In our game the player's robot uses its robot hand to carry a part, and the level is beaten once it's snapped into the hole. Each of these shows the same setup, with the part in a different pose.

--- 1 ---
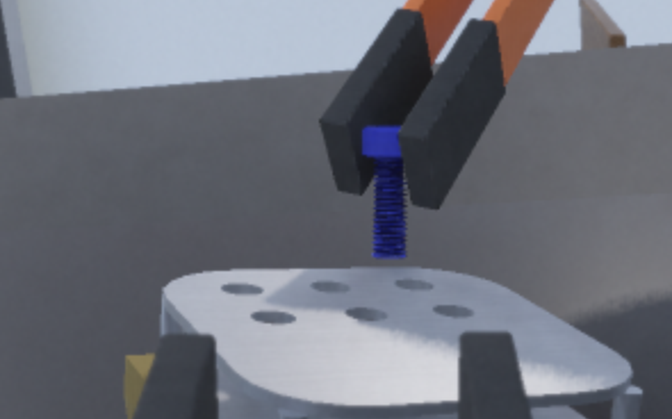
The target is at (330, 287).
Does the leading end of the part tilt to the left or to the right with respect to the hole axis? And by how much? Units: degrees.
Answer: 5.2° right
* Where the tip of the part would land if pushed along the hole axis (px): (389, 262)

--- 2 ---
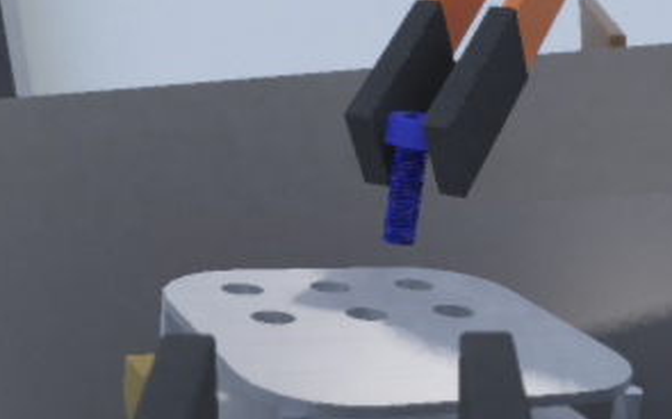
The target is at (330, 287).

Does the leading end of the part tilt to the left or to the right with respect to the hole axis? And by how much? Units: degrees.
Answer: 2.5° left
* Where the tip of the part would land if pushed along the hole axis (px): (396, 255)

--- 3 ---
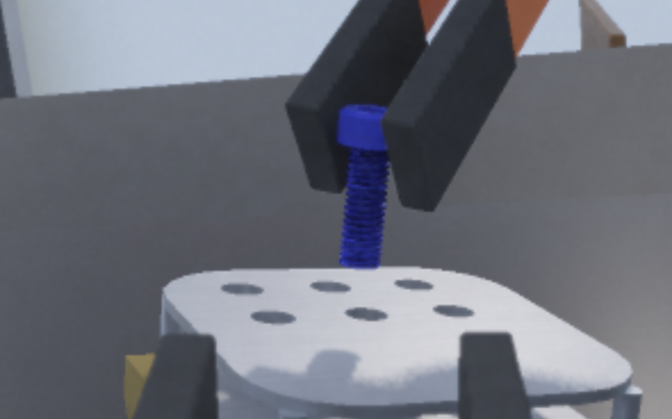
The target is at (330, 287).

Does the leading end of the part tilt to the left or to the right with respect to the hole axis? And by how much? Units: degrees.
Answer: 0.0°
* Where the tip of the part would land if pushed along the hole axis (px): (353, 329)

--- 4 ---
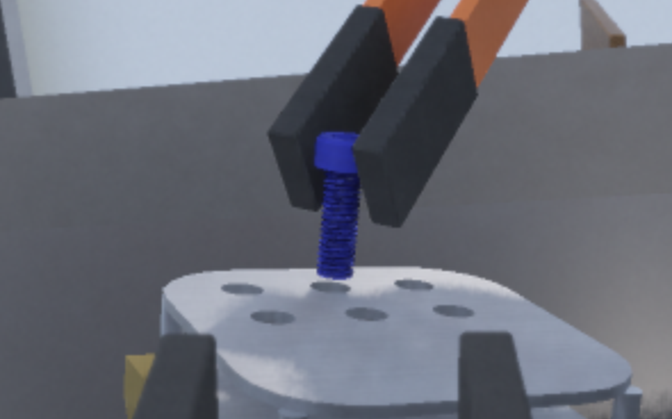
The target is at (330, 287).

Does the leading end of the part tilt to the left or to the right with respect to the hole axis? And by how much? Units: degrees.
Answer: 0.0°
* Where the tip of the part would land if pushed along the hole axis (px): (333, 285)

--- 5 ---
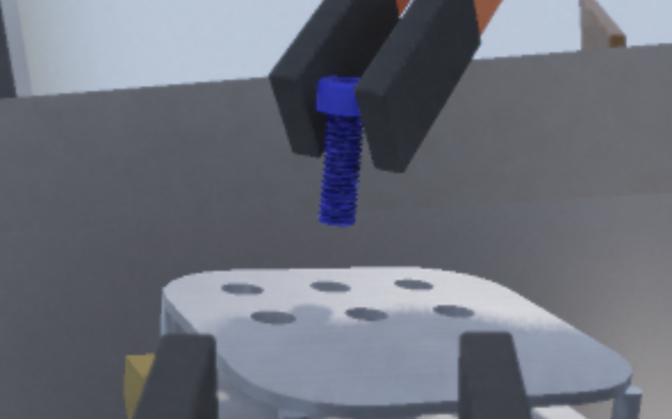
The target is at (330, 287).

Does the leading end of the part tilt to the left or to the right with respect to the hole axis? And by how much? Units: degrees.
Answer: 0.0°
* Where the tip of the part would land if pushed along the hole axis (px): (330, 287)

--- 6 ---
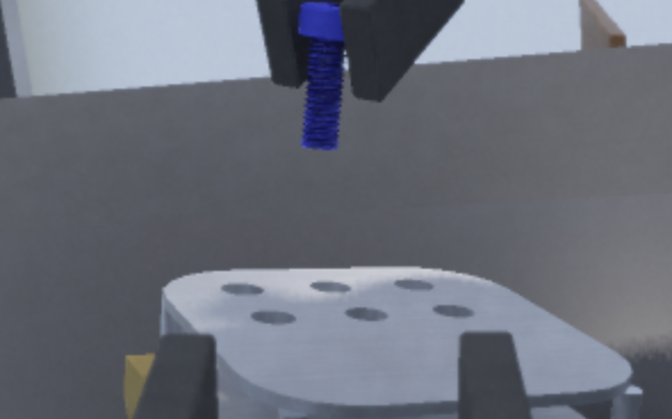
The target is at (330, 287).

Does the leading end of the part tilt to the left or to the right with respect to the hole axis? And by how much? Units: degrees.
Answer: 0.0°
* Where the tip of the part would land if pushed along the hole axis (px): (308, 276)
